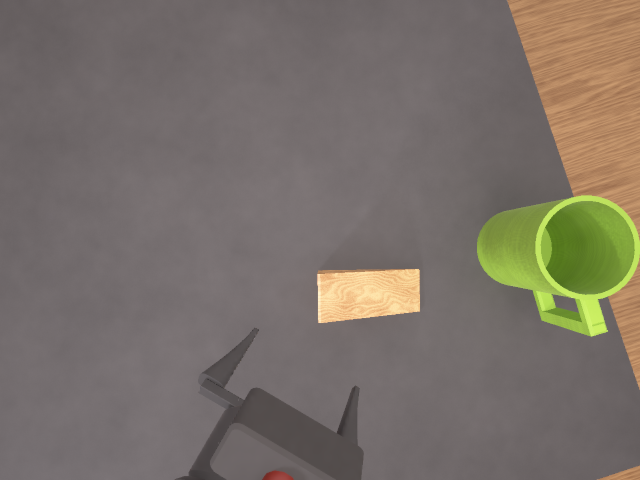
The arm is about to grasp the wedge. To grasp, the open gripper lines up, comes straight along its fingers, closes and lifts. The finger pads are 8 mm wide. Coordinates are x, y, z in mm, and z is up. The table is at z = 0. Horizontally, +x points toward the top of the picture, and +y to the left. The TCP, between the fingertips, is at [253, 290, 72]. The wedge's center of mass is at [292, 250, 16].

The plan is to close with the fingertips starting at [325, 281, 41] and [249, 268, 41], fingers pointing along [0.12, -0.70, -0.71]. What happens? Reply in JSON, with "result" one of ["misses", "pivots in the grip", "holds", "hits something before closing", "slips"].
{"result": "holds"}
